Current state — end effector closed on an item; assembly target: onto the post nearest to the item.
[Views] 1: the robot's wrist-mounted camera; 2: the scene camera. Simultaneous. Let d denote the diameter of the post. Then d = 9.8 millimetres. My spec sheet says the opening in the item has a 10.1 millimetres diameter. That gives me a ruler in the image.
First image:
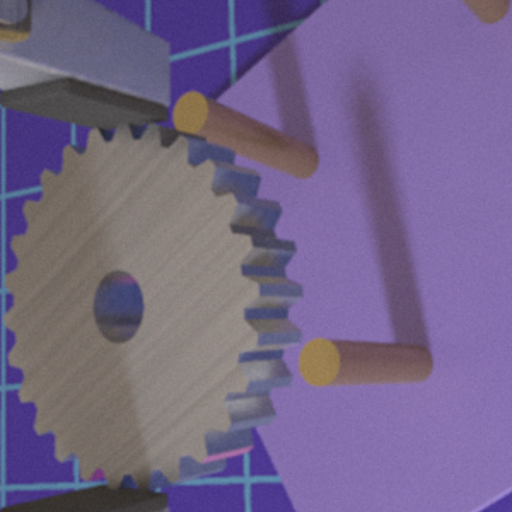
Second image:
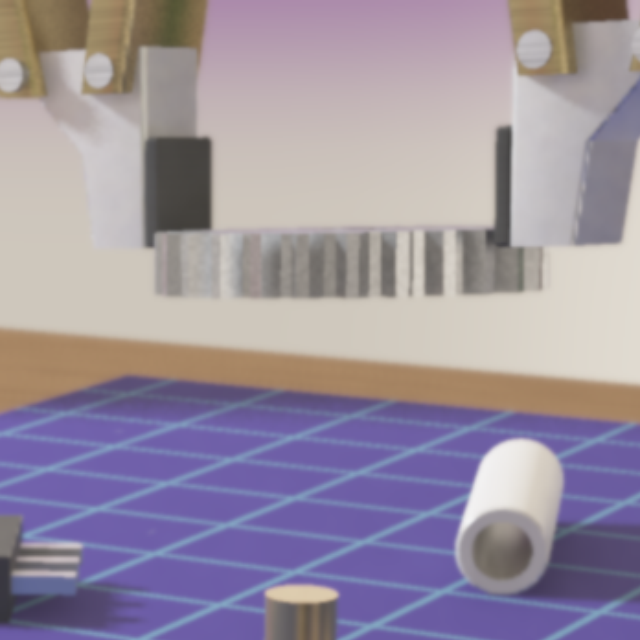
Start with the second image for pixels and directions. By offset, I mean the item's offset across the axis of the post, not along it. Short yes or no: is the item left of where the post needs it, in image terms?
No
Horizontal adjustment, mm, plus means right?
-5.3 mm
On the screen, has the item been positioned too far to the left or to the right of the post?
It has been positioned too far to the right.
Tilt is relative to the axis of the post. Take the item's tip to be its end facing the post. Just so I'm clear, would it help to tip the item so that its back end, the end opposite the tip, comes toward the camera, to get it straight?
Yes
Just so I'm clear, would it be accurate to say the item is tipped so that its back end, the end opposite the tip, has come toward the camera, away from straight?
No
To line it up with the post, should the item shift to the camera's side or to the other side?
the other side
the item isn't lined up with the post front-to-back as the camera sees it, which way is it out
forward, toward the camera
